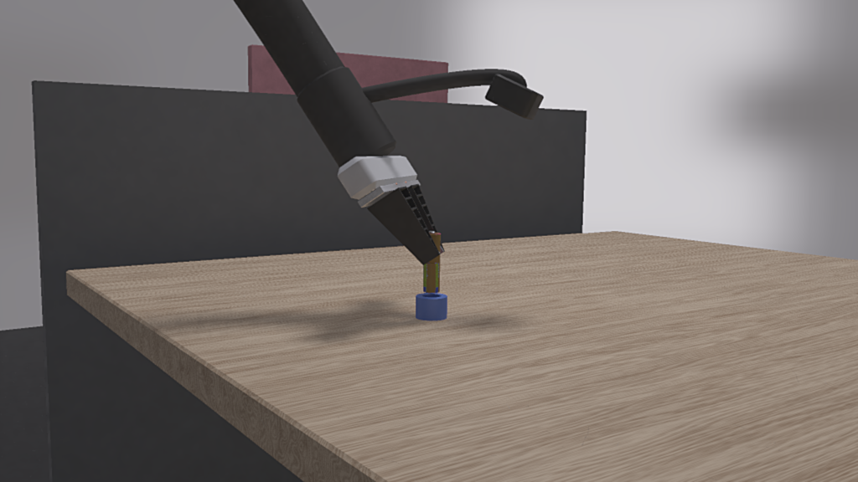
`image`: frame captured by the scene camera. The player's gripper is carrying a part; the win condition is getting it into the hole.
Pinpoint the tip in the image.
(431, 291)
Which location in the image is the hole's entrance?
(431, 295)
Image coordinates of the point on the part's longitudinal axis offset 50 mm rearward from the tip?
(432, 233)
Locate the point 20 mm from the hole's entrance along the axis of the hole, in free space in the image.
(431, 272)
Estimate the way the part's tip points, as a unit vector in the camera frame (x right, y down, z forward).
[-0.01, 0.99, 0.12]
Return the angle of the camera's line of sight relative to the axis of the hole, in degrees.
79°
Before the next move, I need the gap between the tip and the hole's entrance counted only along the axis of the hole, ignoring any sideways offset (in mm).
2.6 mm
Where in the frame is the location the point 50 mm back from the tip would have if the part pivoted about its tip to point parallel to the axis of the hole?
(432, 233)
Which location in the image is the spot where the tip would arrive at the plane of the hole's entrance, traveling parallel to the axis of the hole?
(431, 294)
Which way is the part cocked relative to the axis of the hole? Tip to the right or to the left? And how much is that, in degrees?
0°
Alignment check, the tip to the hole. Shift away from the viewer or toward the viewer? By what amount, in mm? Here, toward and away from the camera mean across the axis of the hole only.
Can't tell exactly from this view: somewhere between 11.0 mm toward and 8.0 mm away. A closer look or another angle would help.
